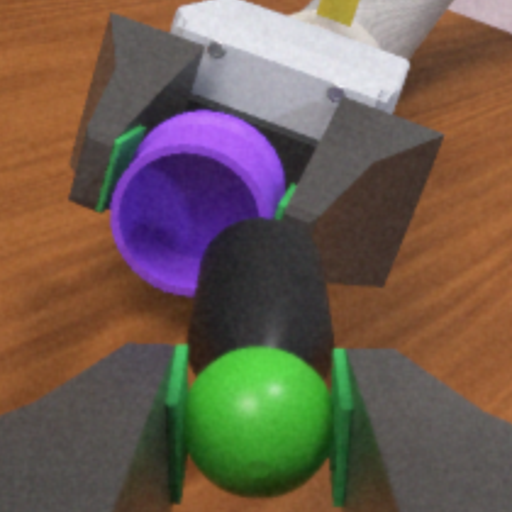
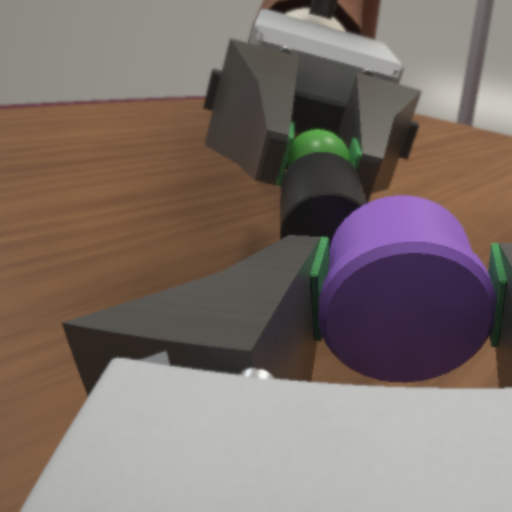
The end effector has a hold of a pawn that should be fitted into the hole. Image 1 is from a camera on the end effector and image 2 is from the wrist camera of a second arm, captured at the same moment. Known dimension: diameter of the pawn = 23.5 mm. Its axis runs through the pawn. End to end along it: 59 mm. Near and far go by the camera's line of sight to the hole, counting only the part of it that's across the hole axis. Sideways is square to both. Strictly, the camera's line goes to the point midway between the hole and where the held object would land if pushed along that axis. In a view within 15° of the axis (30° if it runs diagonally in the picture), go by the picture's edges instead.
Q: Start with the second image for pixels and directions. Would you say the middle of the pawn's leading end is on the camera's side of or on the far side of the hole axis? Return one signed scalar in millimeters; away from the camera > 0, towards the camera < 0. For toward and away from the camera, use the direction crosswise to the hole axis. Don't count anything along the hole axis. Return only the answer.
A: -0.1
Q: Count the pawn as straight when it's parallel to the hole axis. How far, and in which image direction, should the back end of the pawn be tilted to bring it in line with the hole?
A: 6° to the right
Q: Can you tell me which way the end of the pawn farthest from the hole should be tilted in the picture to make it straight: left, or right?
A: Right
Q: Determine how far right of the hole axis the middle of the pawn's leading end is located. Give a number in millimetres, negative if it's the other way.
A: -16.8
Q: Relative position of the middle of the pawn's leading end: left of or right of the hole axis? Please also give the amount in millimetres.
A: Left, 16.8 mm
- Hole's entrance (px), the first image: (188, 222)
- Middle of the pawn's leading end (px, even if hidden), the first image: (261, 275)
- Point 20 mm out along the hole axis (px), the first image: (168, 260)
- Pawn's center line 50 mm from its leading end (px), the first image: (258, 429)
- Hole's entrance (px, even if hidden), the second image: (399, 259)
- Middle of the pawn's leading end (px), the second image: (327, 236)
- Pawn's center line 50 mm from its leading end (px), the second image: (317, 160)
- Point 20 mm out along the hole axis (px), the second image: (393, 218)
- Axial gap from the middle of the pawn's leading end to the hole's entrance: 11.8 mm
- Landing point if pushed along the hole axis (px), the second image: (325, 261)
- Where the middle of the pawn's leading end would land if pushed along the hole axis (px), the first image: (268, 251)
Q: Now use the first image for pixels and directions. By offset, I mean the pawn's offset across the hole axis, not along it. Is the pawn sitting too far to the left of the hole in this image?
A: No
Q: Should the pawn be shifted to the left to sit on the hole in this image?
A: Yes
